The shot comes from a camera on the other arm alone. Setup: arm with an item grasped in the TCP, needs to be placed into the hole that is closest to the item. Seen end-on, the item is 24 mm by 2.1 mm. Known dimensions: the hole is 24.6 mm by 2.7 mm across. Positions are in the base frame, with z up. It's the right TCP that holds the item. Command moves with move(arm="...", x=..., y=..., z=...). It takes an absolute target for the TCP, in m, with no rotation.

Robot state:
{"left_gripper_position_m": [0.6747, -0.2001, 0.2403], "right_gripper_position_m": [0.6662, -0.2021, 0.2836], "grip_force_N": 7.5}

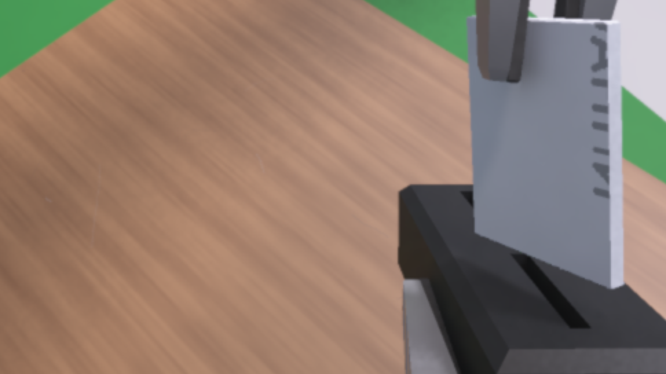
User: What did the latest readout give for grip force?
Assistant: 7.5 N
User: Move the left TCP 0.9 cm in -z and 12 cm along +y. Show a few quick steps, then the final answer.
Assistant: Now at [0.6747, -0.2001, 0.2403]
Move by [0.0000, 0.1200, -0.0090]
x: 0.6747 + 0.0000 = 0.6747
y: -0.2001 + 0.1200 = -0.0801
z: 0.2403 - 0.0090 = 0.2313
So: move(arm="left", x=0.6747, y=-0.0801, z=0.2313)
